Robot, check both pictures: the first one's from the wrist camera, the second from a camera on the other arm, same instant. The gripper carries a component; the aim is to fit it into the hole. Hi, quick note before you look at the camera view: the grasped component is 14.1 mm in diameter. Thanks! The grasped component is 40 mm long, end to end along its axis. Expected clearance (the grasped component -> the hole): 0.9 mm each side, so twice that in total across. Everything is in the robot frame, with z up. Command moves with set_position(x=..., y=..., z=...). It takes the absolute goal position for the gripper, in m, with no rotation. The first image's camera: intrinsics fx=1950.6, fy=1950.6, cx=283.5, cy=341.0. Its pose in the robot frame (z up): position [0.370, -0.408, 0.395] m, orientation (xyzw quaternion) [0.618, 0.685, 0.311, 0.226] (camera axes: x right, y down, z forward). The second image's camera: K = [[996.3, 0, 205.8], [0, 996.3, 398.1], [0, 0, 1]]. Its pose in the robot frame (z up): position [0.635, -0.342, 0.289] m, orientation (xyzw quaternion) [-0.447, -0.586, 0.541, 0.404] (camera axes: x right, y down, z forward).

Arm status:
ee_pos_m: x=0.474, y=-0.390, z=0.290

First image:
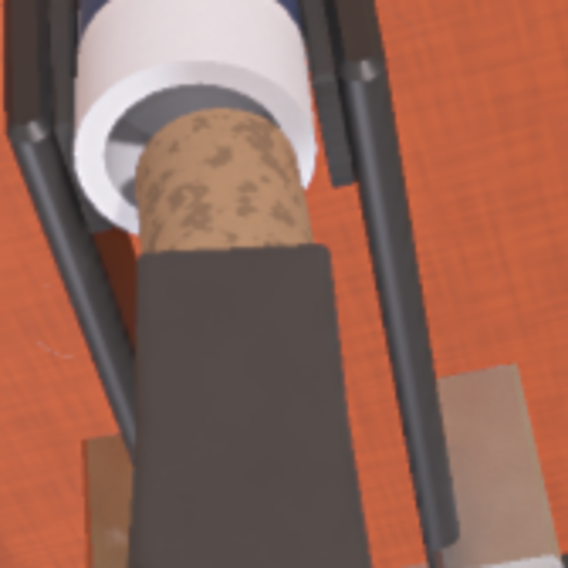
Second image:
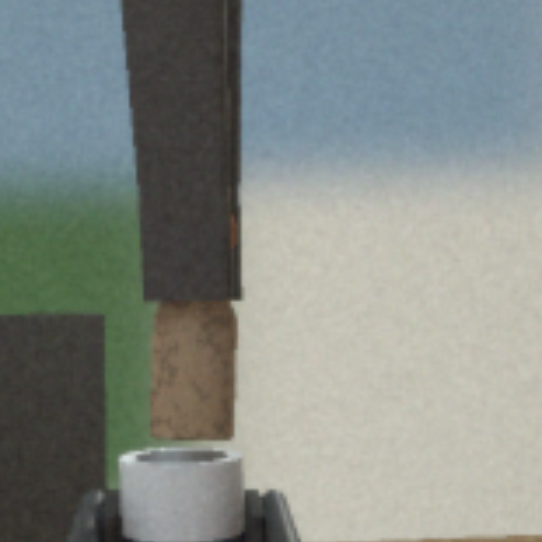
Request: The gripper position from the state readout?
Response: x=0.474, y=-0.390, z=0.290
